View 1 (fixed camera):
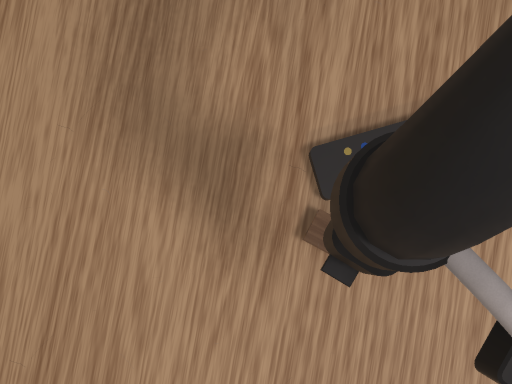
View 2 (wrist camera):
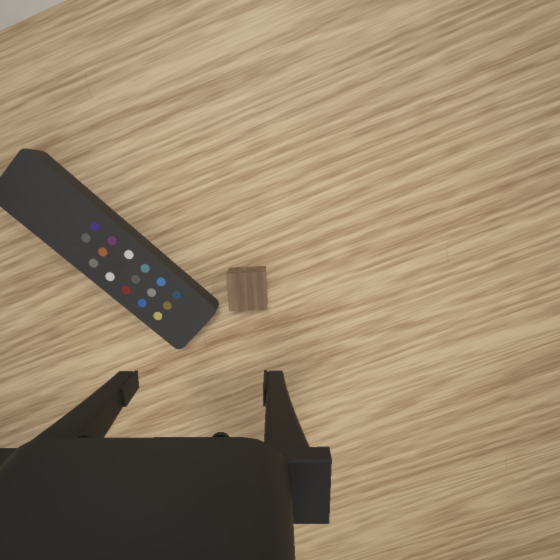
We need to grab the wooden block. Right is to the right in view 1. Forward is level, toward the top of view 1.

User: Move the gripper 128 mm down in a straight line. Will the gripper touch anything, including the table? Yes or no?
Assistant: No
